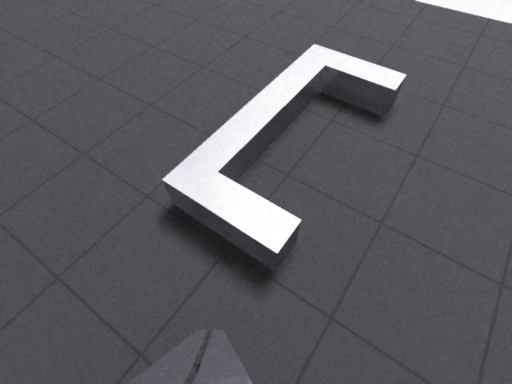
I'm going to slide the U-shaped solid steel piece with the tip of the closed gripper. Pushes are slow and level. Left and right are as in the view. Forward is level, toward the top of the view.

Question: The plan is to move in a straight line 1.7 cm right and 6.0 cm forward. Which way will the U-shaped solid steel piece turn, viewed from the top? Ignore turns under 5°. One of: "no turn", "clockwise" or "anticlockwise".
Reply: no turn

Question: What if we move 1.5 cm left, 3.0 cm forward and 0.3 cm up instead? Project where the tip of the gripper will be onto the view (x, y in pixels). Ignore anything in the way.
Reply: (181, 263)

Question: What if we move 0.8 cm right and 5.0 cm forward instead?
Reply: (237, 224)

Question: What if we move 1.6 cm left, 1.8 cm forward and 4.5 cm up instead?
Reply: (136, 242)
